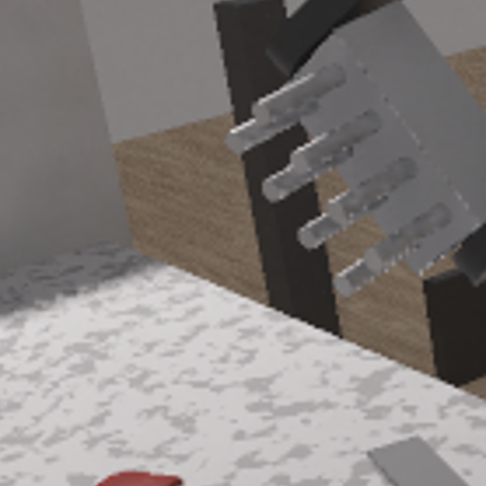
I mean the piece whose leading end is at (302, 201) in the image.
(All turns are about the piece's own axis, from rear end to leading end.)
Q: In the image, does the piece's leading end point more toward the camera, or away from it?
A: Toward
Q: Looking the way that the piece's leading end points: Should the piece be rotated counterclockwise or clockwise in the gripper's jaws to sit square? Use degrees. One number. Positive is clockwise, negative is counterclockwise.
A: 7
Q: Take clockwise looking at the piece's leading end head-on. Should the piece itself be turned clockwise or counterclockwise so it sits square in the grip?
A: Counterclockwise
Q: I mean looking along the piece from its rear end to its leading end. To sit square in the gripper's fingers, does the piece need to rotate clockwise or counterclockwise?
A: Clockwise
